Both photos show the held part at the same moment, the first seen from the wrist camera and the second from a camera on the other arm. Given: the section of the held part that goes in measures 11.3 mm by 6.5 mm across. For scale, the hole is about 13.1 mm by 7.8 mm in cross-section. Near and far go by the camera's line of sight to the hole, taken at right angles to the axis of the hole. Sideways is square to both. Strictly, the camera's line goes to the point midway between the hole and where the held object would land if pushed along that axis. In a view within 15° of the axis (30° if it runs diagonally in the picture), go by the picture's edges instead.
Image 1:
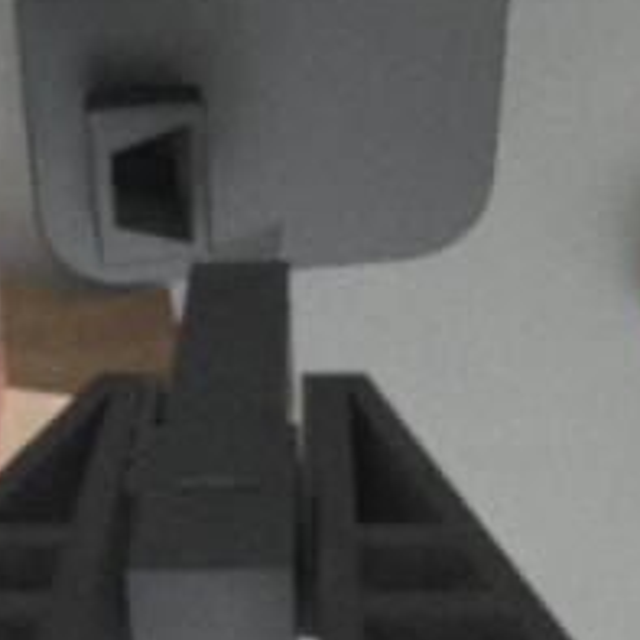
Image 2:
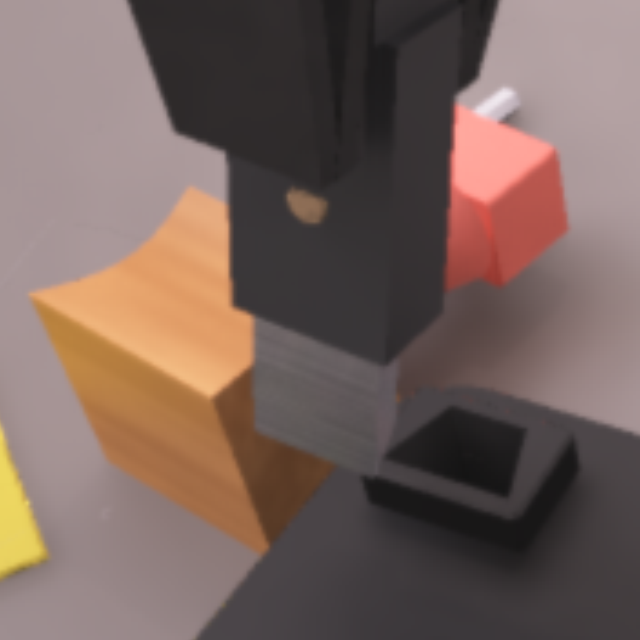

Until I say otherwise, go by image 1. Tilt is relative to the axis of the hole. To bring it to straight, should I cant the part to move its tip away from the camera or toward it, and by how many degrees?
Tip toward the camera, 10°
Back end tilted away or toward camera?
toward
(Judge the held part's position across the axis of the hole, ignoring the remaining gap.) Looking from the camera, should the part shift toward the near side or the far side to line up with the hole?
Near side
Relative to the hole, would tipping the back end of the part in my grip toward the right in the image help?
Yes
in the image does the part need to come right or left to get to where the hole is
left
